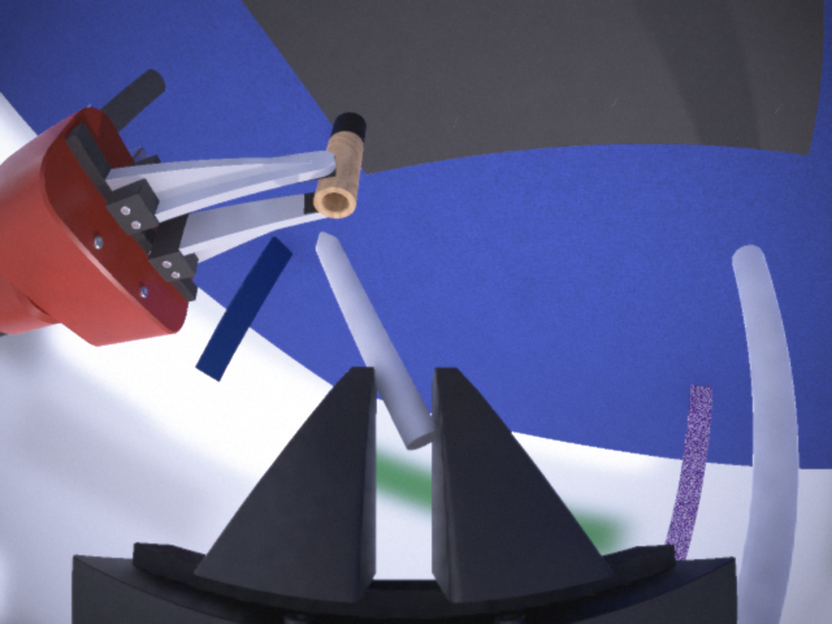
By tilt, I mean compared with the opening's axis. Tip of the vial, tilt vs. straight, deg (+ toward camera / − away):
-16.7°

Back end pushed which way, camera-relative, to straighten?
Away from the camera.

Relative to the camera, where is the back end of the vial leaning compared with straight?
Toward the camera

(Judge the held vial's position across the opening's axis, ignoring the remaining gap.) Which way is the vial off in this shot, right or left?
It's off to the left.

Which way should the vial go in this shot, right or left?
It should go right.

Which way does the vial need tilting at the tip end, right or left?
Right

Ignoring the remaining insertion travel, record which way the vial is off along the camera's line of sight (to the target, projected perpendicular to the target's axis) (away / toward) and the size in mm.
Away, 5 mm

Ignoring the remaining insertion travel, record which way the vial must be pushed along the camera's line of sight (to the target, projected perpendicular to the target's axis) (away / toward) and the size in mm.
Toward, 5 mm

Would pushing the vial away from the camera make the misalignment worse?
Yes
